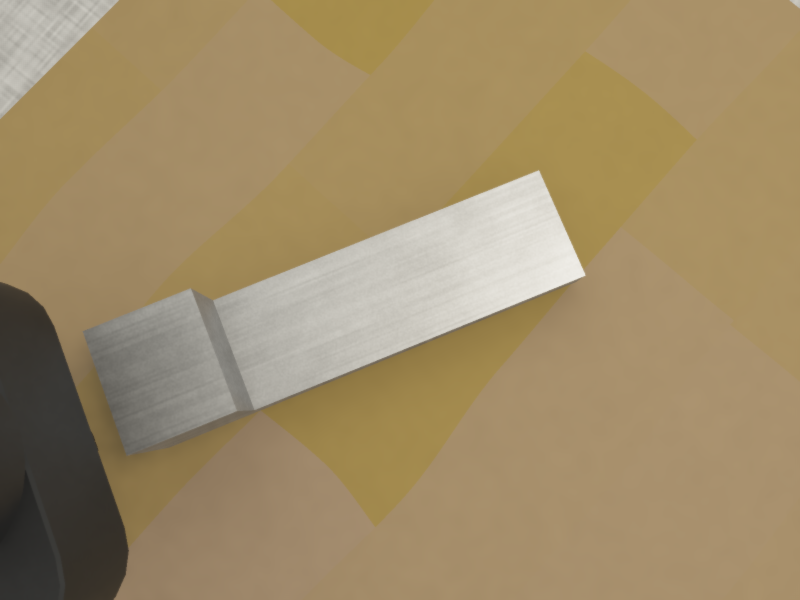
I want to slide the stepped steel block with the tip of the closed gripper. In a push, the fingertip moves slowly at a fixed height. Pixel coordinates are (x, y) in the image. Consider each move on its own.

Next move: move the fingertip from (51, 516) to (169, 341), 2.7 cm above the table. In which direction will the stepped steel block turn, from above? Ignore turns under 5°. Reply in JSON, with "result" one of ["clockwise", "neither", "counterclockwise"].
{"result": "clockwise"}

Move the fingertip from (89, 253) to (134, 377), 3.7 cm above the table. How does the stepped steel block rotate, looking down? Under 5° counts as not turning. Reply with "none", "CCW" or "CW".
CCW

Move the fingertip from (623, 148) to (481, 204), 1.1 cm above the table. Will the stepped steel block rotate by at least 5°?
No

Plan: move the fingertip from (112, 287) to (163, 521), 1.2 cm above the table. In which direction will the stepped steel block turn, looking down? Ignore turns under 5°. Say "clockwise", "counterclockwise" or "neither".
counterclockwise

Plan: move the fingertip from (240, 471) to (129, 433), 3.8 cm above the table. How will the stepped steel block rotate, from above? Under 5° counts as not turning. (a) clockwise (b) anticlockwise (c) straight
a

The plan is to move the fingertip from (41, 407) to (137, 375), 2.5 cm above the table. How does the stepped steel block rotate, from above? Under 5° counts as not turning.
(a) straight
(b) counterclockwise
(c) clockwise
a

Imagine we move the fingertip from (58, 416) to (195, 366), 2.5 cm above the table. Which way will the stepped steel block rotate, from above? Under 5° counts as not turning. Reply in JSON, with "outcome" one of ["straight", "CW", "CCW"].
{"outcome": "straight"}

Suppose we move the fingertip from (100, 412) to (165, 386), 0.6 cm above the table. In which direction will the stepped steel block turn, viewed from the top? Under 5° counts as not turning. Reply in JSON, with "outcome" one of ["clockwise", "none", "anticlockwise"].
{"outcome": "none"}

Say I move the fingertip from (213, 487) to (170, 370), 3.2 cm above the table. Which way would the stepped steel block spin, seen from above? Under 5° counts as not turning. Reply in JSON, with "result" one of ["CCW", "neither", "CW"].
{"result": "CW"}

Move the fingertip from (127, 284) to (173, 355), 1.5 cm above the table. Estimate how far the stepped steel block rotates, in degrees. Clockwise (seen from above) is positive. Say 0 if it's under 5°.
-17

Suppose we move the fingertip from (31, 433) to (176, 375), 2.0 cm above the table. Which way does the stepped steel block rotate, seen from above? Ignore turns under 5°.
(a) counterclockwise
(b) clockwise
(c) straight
c

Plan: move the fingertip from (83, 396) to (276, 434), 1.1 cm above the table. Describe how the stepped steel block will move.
It slides, and turns counterclockwise by about 15° (seen from above).

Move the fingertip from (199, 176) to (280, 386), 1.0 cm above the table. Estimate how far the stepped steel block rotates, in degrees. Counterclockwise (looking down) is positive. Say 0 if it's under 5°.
35
